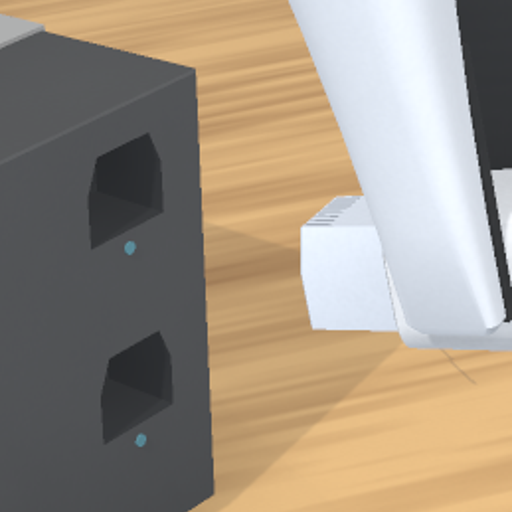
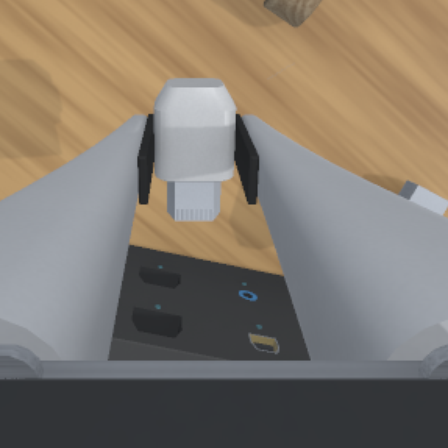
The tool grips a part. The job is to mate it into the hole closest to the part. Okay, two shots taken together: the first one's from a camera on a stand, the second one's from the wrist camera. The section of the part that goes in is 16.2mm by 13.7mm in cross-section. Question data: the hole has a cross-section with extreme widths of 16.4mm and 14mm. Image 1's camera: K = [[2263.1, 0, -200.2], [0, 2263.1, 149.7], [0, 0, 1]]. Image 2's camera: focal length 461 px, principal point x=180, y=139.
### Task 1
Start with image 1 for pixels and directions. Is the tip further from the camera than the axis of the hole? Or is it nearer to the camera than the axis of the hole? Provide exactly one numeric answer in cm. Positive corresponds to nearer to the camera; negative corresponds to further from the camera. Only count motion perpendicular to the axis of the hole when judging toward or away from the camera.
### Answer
0.30
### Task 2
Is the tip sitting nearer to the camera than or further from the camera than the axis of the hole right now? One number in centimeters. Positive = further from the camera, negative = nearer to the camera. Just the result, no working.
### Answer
-0.30
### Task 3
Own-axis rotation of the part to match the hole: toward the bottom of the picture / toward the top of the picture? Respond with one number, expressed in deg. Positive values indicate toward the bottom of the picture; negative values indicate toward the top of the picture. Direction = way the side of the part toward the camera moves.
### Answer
0
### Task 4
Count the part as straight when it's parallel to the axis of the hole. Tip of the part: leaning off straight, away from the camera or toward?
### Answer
Toward
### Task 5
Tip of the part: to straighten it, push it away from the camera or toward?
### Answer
Away
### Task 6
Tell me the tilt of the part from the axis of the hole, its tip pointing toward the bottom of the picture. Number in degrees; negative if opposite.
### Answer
16
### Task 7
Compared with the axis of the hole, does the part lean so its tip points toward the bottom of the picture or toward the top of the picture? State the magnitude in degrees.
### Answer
down, 16 degrees
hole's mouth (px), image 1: x=125, y=188
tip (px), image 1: x=326, y=258
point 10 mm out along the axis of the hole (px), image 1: x=177, y=204
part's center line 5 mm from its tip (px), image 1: x=361, y=258
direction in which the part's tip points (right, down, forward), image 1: [-0.77, 0.03, 0.64]
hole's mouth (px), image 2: x=157, y=322
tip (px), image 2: x=193, y=210
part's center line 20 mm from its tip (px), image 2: x=194, y=149
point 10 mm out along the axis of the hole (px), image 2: x=163, y=293
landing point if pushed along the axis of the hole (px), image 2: x=166, y=325
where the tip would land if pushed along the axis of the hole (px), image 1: x=110, y=192
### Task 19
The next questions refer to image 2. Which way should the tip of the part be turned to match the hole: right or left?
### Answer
Left
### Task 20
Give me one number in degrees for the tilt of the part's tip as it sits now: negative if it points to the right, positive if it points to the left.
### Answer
-11°
